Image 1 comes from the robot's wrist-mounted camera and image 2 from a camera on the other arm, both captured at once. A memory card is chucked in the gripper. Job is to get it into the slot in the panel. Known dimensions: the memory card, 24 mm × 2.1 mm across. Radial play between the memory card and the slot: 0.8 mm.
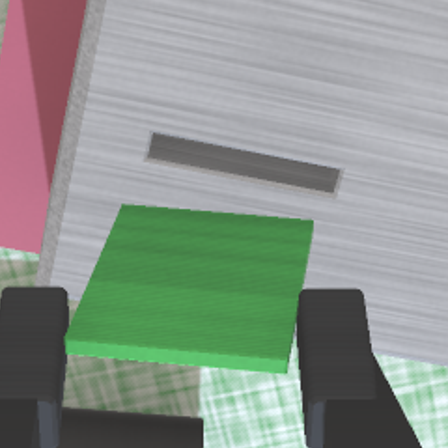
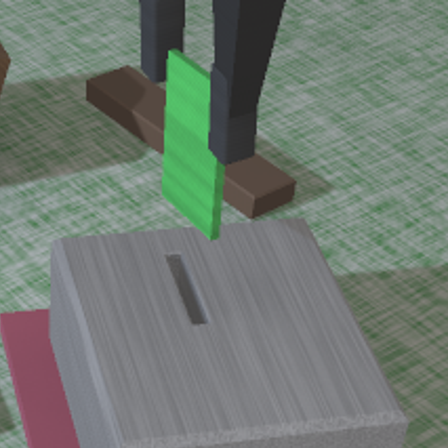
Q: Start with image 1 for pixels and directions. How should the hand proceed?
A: Swing the memory card's back end 8.9° right and 2.2° farther from the camera, pivoting on its leading end. Turn it 11.7° clockwise, as seen from its back end. Shift the memory card 4 mm right and 1 mm farther from the camera. Then guide it straight in.
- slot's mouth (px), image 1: [244, 165]
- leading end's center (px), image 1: [217, 218]
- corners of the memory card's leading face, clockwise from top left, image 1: [122, 203], [313, 219], [313, 234], [122, 217]
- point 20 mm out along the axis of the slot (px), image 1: [249, 240]
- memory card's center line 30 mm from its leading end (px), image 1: [178, 346]
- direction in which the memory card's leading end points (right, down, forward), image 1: [0.11, -0.48, 0.87]
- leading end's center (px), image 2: [189, 216]
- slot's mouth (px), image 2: [186, 286]
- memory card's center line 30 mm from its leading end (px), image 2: [198, 78]
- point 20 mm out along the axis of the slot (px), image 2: [196, 211]
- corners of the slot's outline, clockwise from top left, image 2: [165, 253], [181, 252], [209, 321], [192, 323]
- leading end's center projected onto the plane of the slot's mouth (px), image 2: [182, 276]
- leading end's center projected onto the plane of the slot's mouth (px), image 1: [215, 159]
